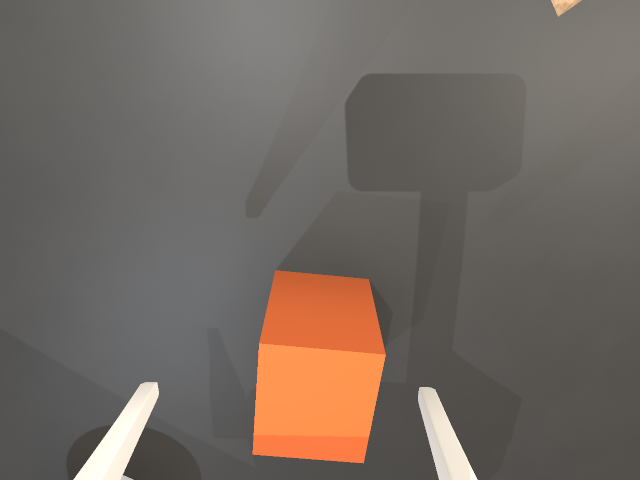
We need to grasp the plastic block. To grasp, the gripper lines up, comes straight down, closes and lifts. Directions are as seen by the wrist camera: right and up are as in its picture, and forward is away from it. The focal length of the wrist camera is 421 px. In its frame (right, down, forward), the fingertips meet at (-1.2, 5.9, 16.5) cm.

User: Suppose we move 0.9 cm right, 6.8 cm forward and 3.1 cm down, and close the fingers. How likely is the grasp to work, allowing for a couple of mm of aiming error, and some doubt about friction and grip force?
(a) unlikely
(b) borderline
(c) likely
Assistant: a

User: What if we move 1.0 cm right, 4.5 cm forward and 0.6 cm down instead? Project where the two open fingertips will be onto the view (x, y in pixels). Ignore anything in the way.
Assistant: (213, 367) and (417, 371)

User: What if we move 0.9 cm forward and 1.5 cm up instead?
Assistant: (166, 344) and (413, 349)

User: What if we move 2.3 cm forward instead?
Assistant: (177, 370) and (406, 374)

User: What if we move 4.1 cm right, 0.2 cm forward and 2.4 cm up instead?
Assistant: (263, 324) and (520, 329)

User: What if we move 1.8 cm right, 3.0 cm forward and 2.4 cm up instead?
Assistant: (222, 312) and (442, 317)

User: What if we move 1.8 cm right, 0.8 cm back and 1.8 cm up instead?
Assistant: (198, 348) and (472, 353)
